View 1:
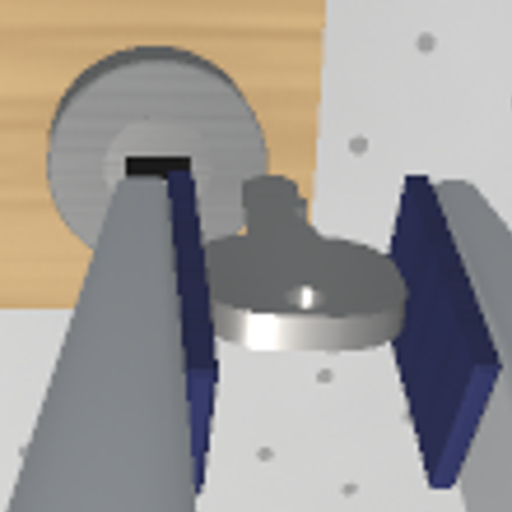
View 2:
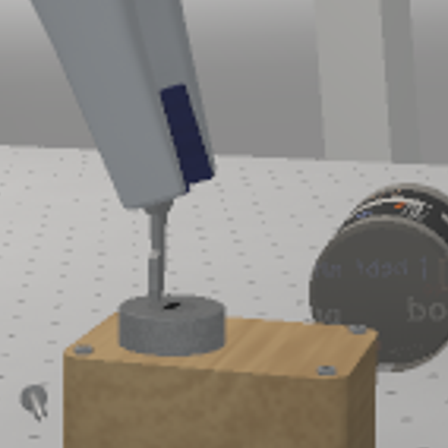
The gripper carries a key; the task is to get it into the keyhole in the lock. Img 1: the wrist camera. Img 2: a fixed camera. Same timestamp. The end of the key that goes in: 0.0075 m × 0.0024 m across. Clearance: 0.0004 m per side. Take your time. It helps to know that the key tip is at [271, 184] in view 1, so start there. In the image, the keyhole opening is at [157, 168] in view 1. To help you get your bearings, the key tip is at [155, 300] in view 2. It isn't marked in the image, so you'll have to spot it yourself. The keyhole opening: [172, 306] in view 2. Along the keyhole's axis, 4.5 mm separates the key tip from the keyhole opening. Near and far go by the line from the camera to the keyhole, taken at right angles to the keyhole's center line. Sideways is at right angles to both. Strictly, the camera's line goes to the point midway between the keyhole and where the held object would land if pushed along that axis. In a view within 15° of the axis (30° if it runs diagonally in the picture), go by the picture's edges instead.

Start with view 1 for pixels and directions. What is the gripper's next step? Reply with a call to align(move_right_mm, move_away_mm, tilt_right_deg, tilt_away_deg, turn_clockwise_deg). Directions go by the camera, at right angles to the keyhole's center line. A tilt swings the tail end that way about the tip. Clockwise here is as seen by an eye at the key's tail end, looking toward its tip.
align(-12.5, -5.6, 5, 2, 0)
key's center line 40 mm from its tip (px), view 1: [305, 324]
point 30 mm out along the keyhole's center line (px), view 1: [177, 257]
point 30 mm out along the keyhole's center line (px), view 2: [173, 192]
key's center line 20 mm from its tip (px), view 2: [157, 221]
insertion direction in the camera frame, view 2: [-0.01, 1.00, 0.09]
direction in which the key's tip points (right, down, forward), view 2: [-0.03, 1.00, 0.00]
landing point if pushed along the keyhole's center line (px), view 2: [155, 317]
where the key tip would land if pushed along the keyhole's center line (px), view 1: [265, 173]
